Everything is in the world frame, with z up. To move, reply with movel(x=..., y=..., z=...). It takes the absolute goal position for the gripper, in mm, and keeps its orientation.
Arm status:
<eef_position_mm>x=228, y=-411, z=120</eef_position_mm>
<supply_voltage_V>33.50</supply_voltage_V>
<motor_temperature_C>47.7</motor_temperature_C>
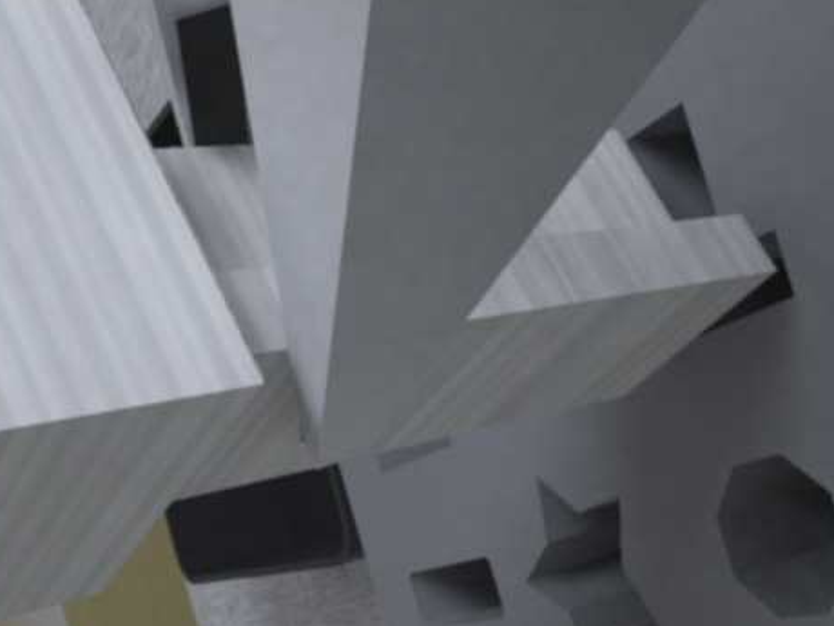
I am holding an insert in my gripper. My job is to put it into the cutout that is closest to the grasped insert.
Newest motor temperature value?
47.7 C
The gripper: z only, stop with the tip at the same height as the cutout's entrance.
movel(x=228, y=-411, z=114)
